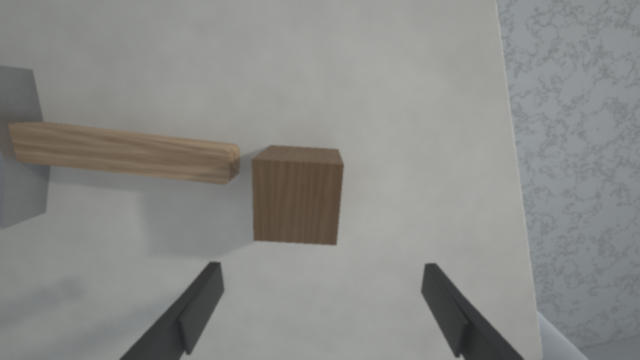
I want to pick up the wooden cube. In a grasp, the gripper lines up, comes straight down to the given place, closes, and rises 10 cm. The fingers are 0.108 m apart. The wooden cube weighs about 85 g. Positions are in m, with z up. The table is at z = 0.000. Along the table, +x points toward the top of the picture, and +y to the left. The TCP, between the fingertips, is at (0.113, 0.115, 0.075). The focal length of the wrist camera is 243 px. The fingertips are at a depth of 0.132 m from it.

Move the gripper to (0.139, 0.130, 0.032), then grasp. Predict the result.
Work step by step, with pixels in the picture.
Open fingertips: (222, 201) and (381, 202)
Their height above the table: 0.032 m
Way in: clear.
The fingers overlap it by 0.020 m from their tips.
Width at the pads: 0.052 m
Once gripped, the pads press on it head-on.
Weight: about 85 g
Center of mass: (300, 190), 0.006 m horizontally from the middle of where it's gripped
The pads can hold that.
Answer: It's held firmly, and lifts cleanly.

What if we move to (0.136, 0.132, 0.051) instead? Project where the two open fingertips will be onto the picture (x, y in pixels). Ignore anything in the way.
(207, 218) and (385, 219)

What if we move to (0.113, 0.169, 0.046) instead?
(159, 246) and (322, 247)

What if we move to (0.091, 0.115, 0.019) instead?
(254, 251) and (391, 252)

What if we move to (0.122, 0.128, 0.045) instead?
(220, 234) and (386, 235)
